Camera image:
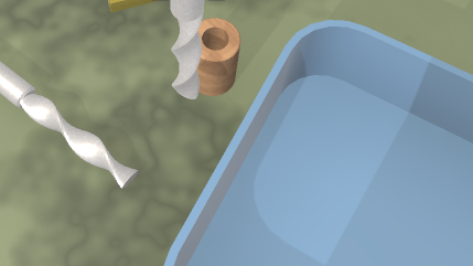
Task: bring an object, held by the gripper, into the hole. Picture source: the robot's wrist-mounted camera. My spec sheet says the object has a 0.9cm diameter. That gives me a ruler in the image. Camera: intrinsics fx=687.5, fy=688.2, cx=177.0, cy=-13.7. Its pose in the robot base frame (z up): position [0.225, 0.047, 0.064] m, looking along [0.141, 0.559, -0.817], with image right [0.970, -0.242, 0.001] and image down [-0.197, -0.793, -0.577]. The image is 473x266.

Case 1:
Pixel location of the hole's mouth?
(215, 38)

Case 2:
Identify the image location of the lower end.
(185, 91)

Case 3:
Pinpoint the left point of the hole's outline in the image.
(201, 37)

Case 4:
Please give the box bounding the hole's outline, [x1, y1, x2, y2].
[201, 27, 228, 50]

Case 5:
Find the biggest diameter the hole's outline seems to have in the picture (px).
27

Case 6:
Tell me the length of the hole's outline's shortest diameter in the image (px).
23

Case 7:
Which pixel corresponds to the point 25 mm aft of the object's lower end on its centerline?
(186, 52)

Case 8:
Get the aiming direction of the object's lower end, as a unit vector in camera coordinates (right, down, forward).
[0.00, 0.58, 0.82]

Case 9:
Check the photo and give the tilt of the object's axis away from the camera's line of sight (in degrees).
26.6

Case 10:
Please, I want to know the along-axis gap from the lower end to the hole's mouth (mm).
2.0

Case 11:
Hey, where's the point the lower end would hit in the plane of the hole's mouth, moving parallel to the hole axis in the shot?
(185, 93)

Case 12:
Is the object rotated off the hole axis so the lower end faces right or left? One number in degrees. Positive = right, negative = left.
0.1

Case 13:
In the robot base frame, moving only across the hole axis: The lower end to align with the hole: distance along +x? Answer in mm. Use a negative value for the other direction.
15.3

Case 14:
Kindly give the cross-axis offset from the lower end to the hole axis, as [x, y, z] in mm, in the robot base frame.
[15.3, 17.8, 0.0]

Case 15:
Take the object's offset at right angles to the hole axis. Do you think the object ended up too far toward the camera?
Yes

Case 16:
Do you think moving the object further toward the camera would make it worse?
Yes

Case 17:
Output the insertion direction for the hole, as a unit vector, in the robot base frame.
[0.00, 0.00, -1.00]

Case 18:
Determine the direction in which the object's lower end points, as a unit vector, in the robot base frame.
[0.00, 0.00, -1.00]

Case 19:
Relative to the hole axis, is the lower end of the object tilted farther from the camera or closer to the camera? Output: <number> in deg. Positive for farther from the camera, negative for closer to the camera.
0.0
